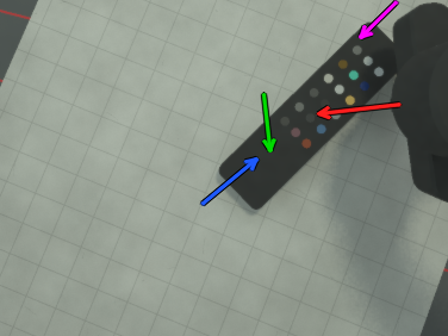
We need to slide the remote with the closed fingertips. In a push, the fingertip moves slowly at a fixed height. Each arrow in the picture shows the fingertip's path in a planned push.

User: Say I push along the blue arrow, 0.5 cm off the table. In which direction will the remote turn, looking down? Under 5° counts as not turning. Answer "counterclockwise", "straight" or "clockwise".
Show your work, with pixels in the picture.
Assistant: The push goes from (202, 203) to (256, 159).
In the picture, it goes mostly right.
The center of mass is at (312, 114).
The push's line passes through the center of mass.
Pushing right, through the center of mass, slides it with almost no turn.
Answer: straight
